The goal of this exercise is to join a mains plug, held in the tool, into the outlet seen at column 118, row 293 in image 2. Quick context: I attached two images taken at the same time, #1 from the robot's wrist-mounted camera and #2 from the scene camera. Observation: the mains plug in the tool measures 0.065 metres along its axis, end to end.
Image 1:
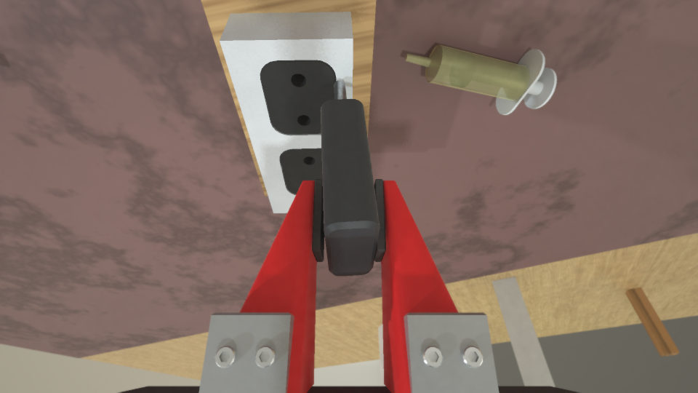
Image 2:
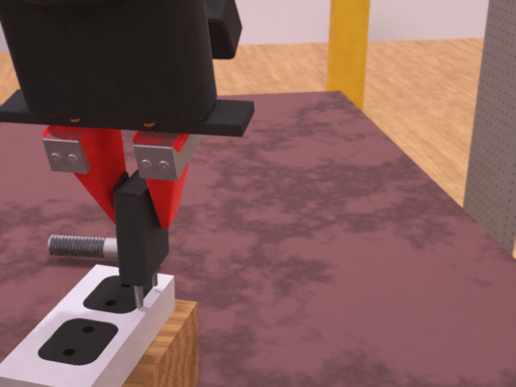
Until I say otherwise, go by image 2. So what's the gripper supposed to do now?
Swing the mains plug's rear end 4° away from the viewer, pivoting on its tip. Move the mains plug 14 mm to the left and 7 mm away from the viewer. Then guide it straight in.
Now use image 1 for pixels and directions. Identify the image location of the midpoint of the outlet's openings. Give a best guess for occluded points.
(301, 101)
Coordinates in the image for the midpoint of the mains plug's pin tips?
(340, 104)
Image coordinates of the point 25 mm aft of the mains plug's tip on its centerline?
(343, 151)
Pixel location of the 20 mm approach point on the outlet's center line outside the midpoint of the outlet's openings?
(298, 135)
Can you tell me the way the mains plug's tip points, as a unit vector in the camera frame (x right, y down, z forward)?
[-0.07, -0.83, 0.55]
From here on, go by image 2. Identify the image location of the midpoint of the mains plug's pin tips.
(146, 295)
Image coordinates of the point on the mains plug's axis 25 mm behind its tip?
(144, 253)
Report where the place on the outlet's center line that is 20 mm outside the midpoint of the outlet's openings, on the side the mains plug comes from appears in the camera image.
(116, 259)
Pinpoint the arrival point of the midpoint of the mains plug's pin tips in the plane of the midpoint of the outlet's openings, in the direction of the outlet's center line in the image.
(146, 298)
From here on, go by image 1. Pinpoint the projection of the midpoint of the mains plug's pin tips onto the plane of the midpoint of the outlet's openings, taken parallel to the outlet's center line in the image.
(339, 101)
